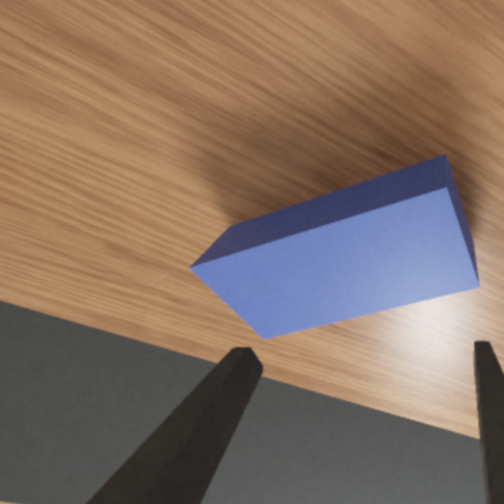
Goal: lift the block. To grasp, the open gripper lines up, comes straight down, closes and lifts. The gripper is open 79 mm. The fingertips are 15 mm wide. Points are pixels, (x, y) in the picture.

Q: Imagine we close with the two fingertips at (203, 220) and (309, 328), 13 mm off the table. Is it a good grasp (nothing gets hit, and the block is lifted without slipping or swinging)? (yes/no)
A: yes
